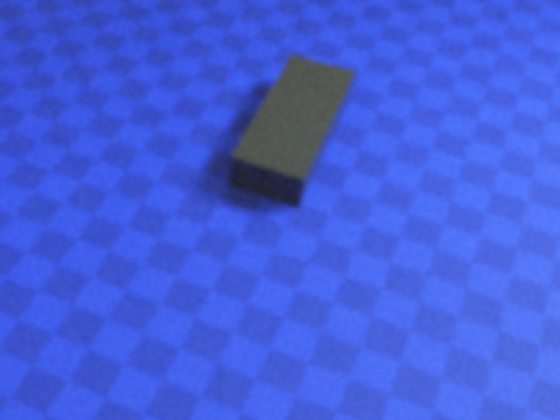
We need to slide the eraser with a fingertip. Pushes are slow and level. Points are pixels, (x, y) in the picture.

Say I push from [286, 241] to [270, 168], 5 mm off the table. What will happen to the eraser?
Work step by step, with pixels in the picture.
In the picture, it goes mostly up.
The center of mass is at [294, 126].
The push's line passes left of the center of mass.
Pushing up, left of the center of mass, turns it clockwise.
Answer: It slides, and turns clockwise by about 10° (seen from above).
